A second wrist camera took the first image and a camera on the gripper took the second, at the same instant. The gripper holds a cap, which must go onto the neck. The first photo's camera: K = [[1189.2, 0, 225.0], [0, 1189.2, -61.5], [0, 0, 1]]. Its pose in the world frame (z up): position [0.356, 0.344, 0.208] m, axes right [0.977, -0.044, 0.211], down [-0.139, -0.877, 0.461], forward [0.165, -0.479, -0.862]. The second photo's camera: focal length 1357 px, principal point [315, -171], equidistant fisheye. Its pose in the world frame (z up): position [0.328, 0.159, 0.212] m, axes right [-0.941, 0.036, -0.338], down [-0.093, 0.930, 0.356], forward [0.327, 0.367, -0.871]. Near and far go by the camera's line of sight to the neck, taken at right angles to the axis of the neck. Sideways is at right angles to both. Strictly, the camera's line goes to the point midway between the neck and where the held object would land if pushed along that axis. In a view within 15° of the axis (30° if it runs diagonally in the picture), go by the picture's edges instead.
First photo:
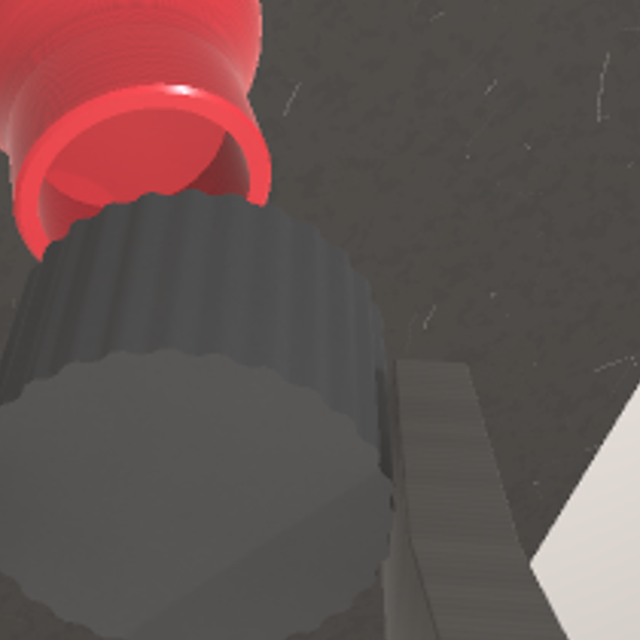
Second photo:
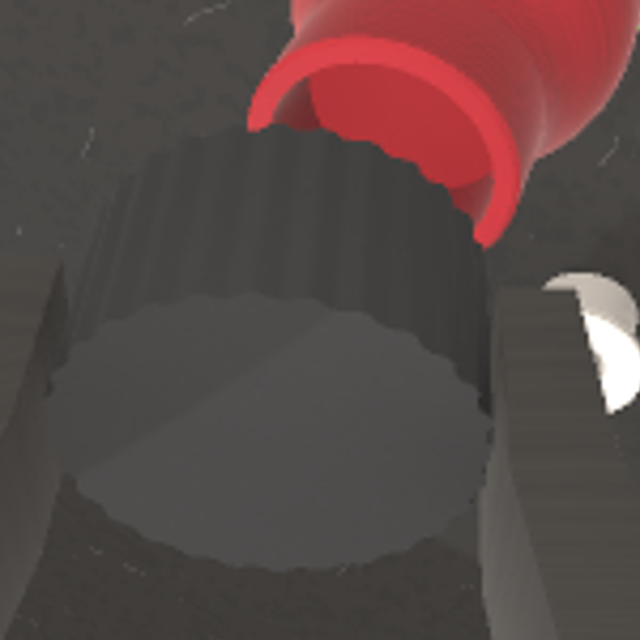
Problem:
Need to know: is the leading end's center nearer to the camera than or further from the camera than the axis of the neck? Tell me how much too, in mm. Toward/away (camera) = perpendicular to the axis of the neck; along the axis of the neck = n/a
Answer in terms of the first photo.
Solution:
Further, 1 mm
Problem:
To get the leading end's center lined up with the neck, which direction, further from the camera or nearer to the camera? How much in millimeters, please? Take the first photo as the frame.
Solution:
Nearer, 1 mm
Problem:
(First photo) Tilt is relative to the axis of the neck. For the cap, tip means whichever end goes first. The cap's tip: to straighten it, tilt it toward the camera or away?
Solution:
Toward, by 6°.
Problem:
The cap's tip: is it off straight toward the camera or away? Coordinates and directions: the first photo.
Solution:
Away, by 6°.
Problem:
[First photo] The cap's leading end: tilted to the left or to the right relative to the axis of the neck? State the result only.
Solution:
Right
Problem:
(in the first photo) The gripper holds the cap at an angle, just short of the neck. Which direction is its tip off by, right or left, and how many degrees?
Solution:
Right, 15 degrees
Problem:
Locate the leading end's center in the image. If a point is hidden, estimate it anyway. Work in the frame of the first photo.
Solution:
[199, 338]
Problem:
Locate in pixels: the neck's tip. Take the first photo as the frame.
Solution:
[145, 196]
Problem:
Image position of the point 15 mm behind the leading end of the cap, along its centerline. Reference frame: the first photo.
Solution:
[186, 453]
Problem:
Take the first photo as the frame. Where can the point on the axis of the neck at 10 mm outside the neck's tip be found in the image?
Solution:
[159, 252]
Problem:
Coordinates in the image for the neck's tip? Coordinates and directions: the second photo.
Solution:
[378, 164]
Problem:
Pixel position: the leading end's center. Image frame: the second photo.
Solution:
[287, 279]
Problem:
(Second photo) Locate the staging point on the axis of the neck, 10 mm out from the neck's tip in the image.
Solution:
[350, 217]
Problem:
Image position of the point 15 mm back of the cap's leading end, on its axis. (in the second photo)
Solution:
[273, 393]
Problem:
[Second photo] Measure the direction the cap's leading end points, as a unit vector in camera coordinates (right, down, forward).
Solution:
[0.07, -0.43, 0.90]
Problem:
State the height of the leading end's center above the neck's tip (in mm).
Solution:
23 mm
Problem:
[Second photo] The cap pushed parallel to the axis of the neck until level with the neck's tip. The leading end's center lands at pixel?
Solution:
[359, 153]
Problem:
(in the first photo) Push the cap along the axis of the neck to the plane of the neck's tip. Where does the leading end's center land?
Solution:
[164, 199]
